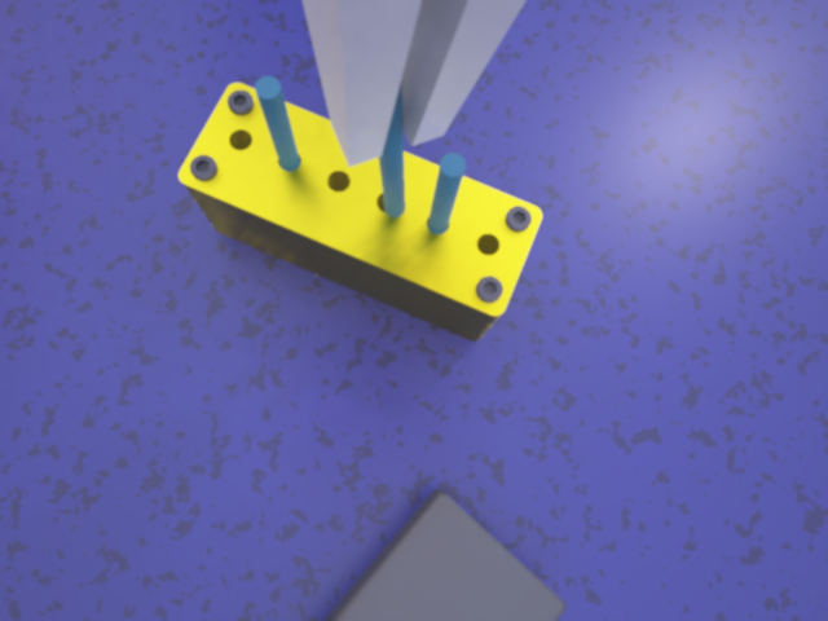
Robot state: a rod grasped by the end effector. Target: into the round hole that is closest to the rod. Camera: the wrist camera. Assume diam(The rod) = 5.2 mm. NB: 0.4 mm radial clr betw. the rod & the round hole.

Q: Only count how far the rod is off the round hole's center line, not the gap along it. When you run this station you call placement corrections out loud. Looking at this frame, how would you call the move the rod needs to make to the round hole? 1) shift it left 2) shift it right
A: 1
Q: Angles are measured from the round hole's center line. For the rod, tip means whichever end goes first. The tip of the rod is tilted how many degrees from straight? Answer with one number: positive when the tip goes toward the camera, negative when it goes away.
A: -3°
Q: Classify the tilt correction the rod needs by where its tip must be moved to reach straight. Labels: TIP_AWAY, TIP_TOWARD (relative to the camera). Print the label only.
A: TIP_TOWARD
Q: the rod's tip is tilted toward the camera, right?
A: no
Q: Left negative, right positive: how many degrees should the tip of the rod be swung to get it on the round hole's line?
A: -3°
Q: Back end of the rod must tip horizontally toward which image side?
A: Right
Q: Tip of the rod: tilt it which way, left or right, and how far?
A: 3° to the left
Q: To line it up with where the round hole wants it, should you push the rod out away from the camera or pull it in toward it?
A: Push out
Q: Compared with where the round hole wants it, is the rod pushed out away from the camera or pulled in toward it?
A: Pulled in
